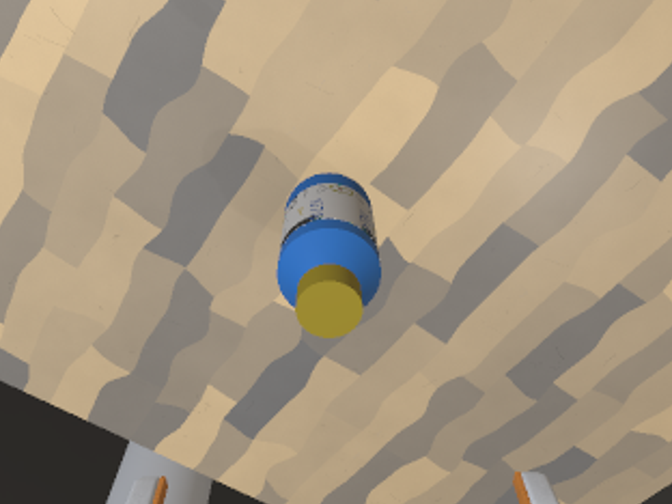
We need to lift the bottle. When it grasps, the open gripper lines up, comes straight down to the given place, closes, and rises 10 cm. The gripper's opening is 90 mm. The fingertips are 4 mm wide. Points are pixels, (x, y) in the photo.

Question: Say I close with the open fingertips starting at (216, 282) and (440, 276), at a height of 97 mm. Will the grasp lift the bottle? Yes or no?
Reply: No
